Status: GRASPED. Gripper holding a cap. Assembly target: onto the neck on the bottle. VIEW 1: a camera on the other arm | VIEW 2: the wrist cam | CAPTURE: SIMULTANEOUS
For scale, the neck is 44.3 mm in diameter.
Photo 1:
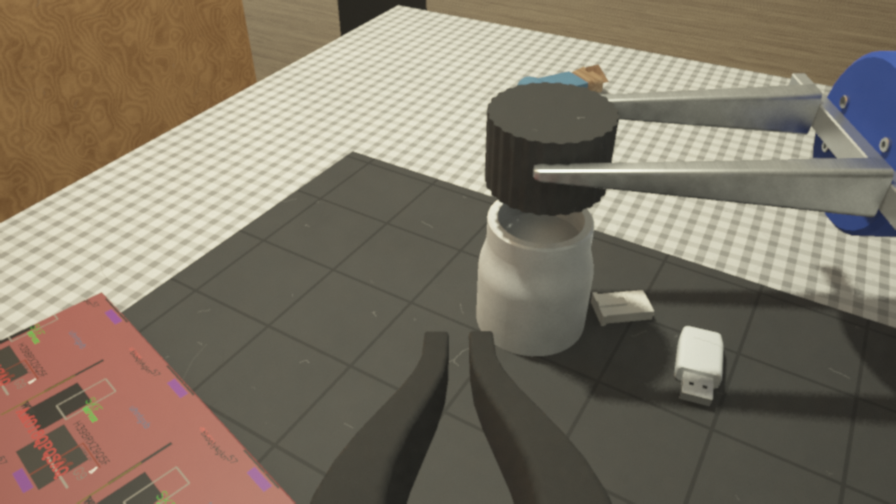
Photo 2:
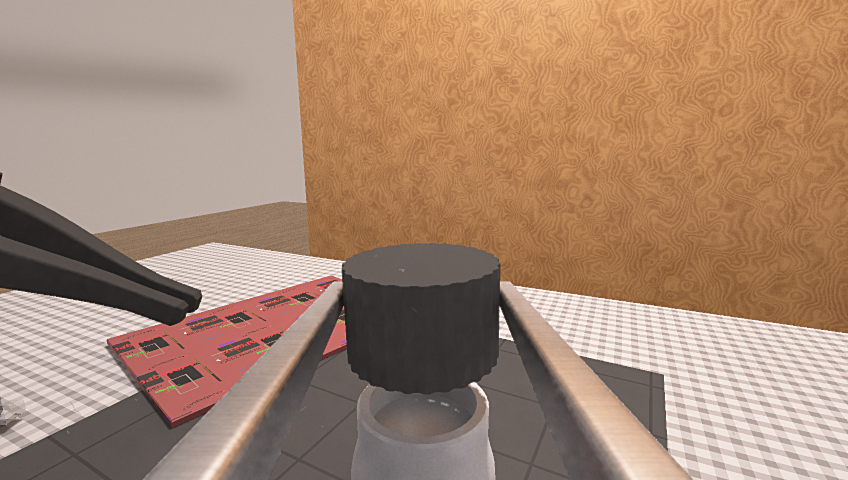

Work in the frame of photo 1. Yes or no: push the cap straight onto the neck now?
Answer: Yes. It's lined up and straight, so guide it straight on.
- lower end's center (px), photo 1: (545, 180)
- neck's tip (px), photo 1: (540, 217)
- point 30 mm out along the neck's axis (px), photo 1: (547, 154)
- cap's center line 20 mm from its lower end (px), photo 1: (549, 135)
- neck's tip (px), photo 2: (422, 399)
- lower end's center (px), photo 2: (423, 350)
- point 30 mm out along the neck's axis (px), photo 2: (422, 316)
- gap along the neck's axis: 18.1 mm
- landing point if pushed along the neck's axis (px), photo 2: (423, 399)
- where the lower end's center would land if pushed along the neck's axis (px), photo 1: (541, 217)
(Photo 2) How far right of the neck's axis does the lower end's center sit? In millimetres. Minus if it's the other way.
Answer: 0.2
